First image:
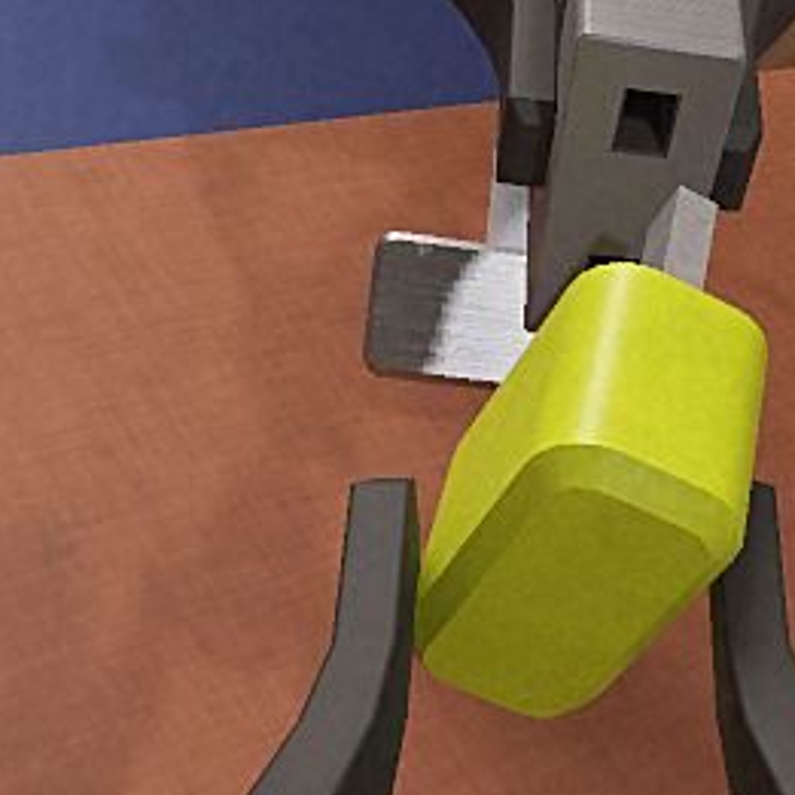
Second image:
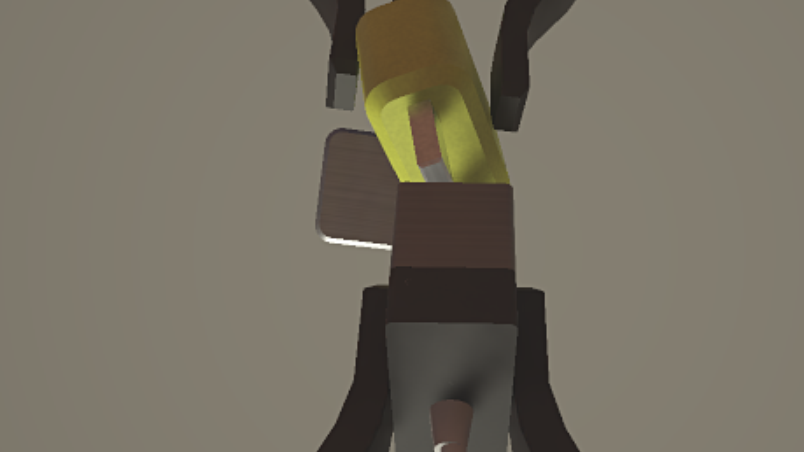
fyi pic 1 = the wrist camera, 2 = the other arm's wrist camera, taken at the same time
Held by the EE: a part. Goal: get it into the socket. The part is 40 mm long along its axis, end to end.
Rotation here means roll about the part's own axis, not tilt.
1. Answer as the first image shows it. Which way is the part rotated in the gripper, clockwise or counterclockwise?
Clockwise
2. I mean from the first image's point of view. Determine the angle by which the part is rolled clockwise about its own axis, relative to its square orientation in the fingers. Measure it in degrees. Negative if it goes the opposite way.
26
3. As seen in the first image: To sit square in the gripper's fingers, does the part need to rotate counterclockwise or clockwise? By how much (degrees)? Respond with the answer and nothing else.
Counterclockwise, 26 degrees
